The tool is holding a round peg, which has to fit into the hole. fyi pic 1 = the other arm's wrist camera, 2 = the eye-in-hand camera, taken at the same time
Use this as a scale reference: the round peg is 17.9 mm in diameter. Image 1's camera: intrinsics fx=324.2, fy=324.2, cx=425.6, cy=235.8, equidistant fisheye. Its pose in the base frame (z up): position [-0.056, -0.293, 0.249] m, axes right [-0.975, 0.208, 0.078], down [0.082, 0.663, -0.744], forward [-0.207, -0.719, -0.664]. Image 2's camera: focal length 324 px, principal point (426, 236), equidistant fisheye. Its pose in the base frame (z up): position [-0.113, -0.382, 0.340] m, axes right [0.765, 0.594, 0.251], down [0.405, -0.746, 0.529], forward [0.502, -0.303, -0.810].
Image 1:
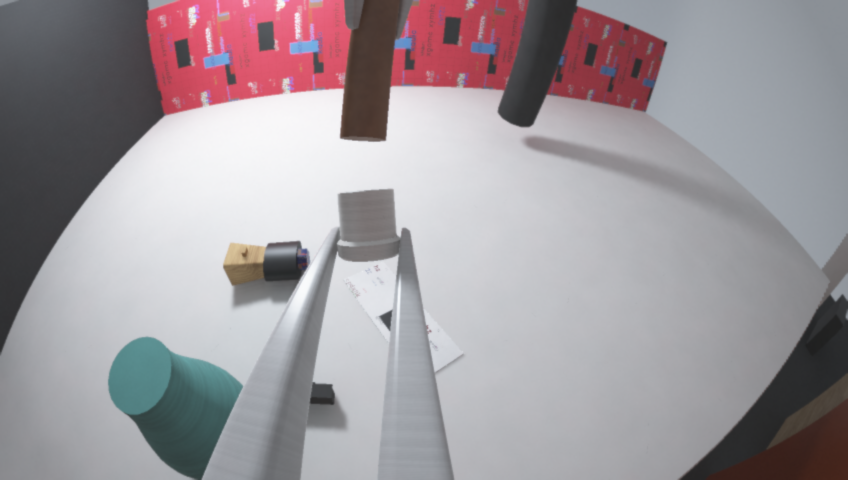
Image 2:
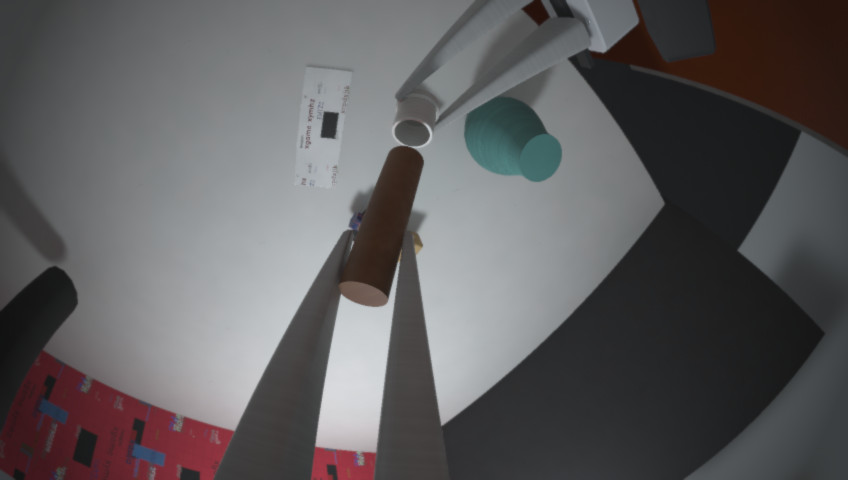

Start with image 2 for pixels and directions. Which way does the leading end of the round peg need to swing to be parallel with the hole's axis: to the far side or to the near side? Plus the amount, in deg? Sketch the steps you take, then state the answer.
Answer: If it were straight, the round peg would be seen about 47° from end-on
It's seen about 41° from end-on
Its tail end leans 47 - 41 = 6° to the near side, so its leading end points to the far side
Final answer: 6 degrees to the near side
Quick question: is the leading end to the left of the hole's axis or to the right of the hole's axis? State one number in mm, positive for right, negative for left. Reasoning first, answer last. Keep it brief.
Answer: Leading end at (405, 160), hole at (412, 133)
Gap along the axis ≈ 19.4 mm
Pushed straight in, it lands at (411, 133)
Its miss has a component of 0.2 px left
Scale that way ≈ 1.95 px/mm
Offset = 0.2 / 1.95 = 0.1 mm
Final answer: -0.1
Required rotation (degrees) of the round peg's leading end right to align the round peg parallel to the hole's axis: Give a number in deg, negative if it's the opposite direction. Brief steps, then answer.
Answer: Leading end at (405, 160)
50 mm back along its center line: (378, 244)
If it were straight, that would be at (385, 253)
The difference has a component of 8.5 px left
At about 2.6 px/mm, that's 8.5 / 2.6 = 3.3 mm
Its tail end leans asin(3.3 / 50) = 4° that way, so its leading end points right
Final answer: -4
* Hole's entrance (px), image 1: (365, 190)
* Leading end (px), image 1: (362, 139)
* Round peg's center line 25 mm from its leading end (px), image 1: (368, 76)
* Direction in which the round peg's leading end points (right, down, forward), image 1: [-0.07, 0.98, 0.19]
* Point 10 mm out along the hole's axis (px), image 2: (408, 146)
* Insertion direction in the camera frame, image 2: [0.13, -0.86, 0.50]
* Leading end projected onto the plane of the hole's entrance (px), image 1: (365, 190)
